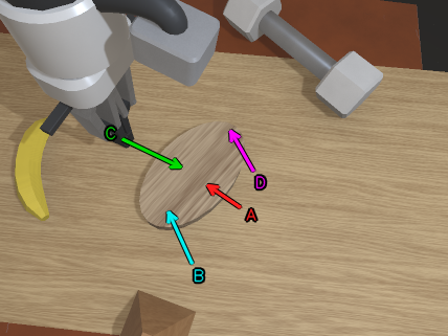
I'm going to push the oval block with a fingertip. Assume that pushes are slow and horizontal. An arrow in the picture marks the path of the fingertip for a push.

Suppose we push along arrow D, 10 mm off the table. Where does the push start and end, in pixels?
From (253, 170) to (231, 131)

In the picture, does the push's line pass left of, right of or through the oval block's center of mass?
Right of it

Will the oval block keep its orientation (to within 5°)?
No.
